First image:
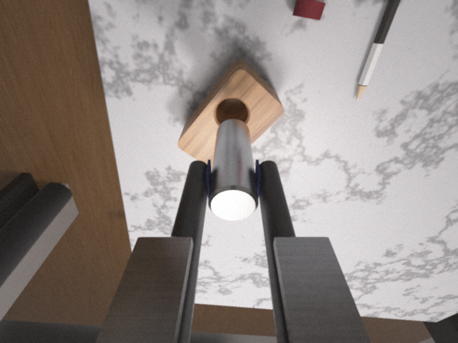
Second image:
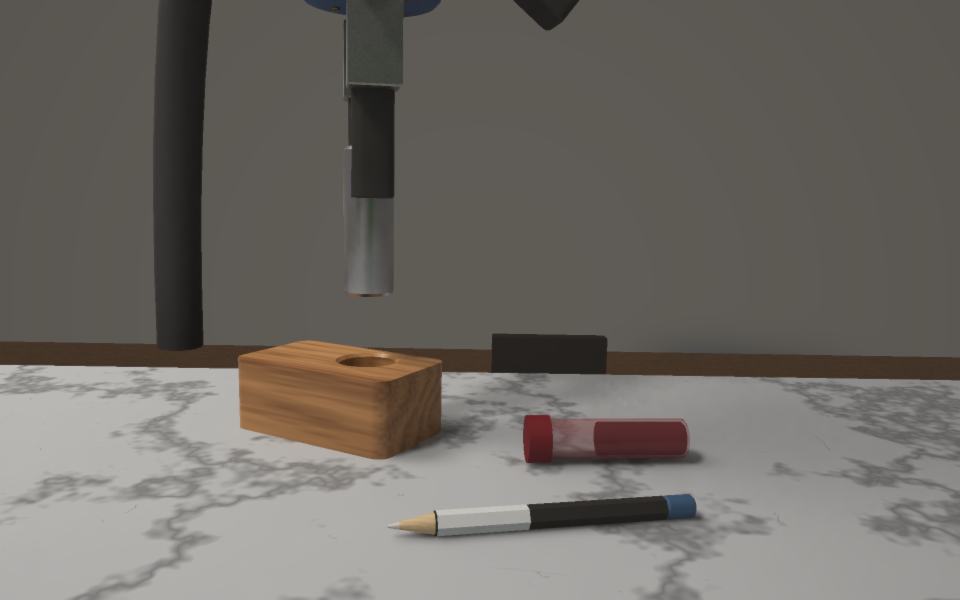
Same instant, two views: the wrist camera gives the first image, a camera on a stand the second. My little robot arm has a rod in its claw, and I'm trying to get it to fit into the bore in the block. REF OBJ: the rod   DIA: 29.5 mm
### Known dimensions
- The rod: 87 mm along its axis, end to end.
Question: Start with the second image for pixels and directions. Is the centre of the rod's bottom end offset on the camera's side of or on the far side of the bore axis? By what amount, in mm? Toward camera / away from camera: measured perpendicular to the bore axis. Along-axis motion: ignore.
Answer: Camera's side, 1 mm
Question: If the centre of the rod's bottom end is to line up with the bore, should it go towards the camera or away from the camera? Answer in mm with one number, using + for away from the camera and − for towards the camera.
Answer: 1
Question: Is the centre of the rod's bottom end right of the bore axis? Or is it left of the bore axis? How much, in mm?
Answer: Right, 1 mm
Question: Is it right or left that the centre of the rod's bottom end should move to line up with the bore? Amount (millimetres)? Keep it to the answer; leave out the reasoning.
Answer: Left, 1 mm
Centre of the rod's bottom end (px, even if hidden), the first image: (233, 133)
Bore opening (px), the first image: (231, 114)
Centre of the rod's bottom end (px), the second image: (369, 293)
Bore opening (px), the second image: (367, 359)
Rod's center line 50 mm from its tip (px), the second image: (369, 210)
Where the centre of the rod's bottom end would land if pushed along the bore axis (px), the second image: (369, 360)
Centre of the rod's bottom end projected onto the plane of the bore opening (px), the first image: (233, 114)
